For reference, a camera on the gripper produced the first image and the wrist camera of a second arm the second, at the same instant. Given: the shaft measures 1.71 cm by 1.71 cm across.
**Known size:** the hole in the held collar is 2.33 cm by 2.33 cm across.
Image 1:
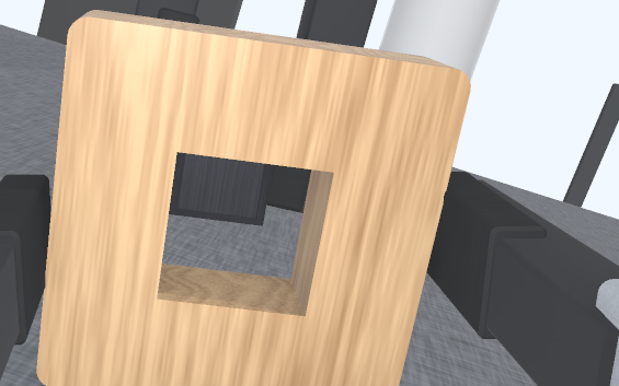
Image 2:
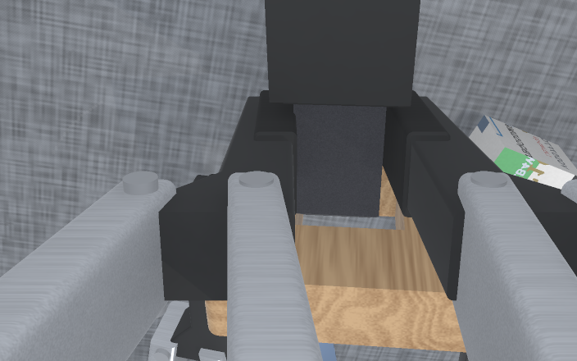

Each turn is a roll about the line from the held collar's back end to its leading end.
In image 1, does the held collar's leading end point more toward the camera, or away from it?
Away
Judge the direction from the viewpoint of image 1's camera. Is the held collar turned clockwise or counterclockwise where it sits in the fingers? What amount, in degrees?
Clockwise, 8°
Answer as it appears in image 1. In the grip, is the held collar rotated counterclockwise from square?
No
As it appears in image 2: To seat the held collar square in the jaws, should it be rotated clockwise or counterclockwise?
Clockwise
